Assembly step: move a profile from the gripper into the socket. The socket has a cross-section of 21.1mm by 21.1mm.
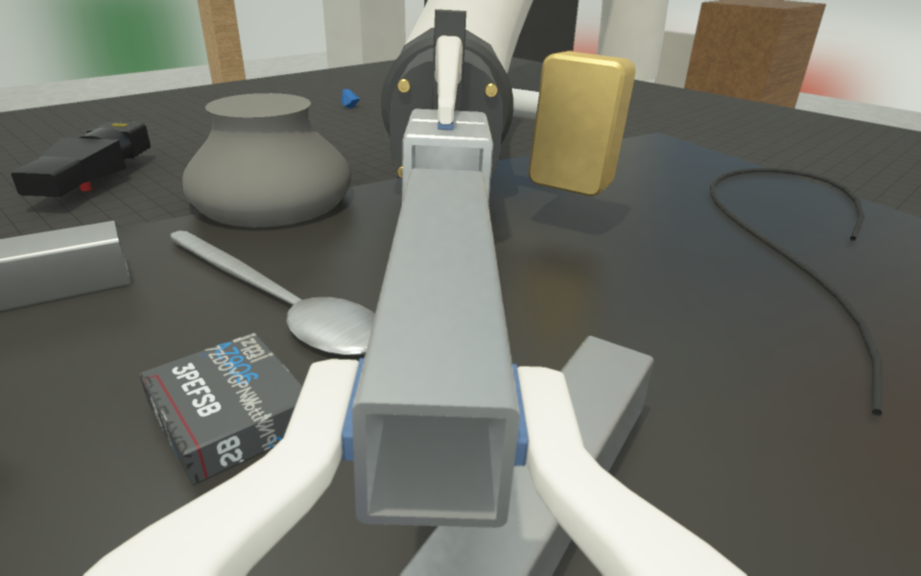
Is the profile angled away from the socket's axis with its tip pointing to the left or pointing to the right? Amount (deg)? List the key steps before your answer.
Tip at (445, 205)
50 mm back along its center line: (442, 287)
If it were straight, that would be at (442, 287)
The difference has a component of 0.3 px to the left
At about 4.98 px/mm, that's 0.3 / 4.98 = 0.1 mm
Its rear end leans asin(0.1 / 50) = 0° that way
So: 0 deg
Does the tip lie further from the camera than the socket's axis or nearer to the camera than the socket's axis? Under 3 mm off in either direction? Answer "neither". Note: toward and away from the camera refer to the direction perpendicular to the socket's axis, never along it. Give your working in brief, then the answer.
Tip at (445, 205), socket at (446, 181)
Gap along the axis ≈ 18.4 mm
Pushed straight in, it lands at (446, 185)
Its miss has a component of 3.9 px further from the camera
Scale that way ≈ 3.22 px/mm
Offset = 3.9 / 3.22 = 1.2 mm
So: neither
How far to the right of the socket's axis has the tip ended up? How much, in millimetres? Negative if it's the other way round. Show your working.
Tip at (445, 205), socket at (446, 181)
Gap along the axis ≈ 18.4 mm
Pushed straight in, it lands at (446, 185)
Its miss has a component of 0.3 px to the right
Scale that way ≈ 3.31 px/mm
Offset = 0.3 / 3.31 = 0.1 mm
So: +0.1
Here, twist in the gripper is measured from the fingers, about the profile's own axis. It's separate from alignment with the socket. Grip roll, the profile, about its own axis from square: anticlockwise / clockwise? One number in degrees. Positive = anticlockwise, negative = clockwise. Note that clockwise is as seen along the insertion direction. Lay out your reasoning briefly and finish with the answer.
Across its tip, its midline runs from (409, 203) to (481, 207)
Square in the fingers, that would run from (409, 203) to (481, 207)
So it's rolled about 0°
So: 0
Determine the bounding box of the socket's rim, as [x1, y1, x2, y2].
[410, 144, 483, 216]
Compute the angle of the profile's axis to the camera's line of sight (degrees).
19 deg
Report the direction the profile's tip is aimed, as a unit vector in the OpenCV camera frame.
[-0.01, -0.46, 0.89]
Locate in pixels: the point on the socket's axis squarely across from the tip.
(445, 201)
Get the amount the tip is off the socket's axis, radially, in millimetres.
1.2 mm
